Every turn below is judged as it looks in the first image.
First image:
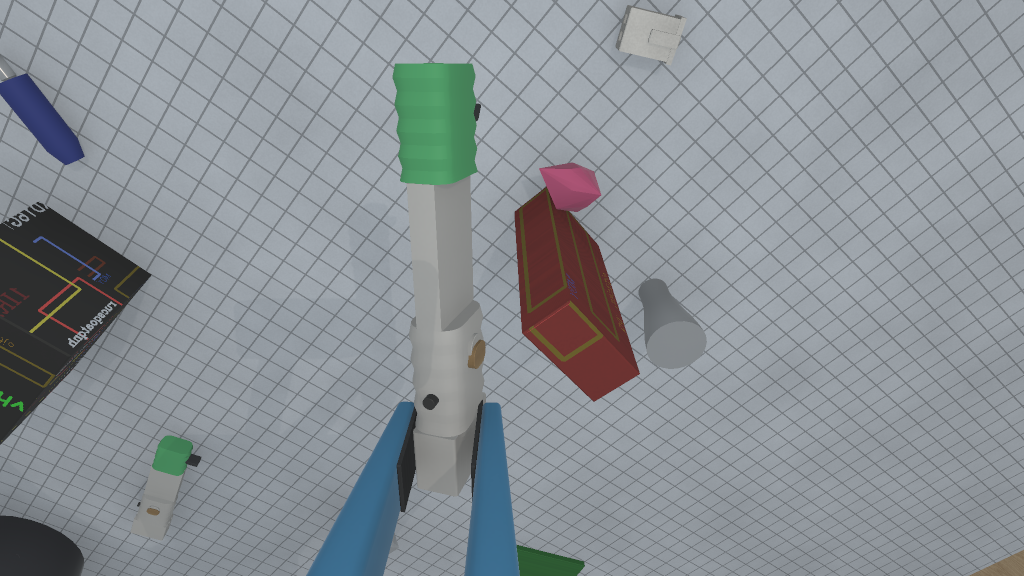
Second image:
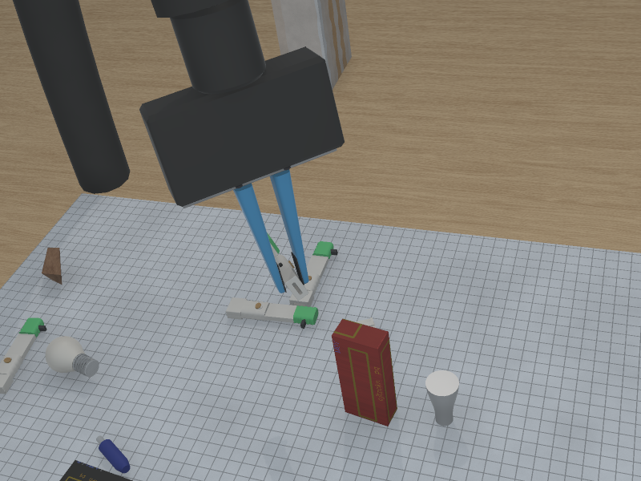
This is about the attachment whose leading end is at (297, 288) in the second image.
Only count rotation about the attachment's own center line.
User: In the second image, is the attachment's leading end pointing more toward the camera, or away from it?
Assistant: toward
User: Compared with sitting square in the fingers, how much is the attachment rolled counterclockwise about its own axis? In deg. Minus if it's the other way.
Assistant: -17
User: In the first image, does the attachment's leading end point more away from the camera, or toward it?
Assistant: away
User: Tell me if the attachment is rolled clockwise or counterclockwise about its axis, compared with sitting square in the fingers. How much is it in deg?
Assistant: 17° clockwise
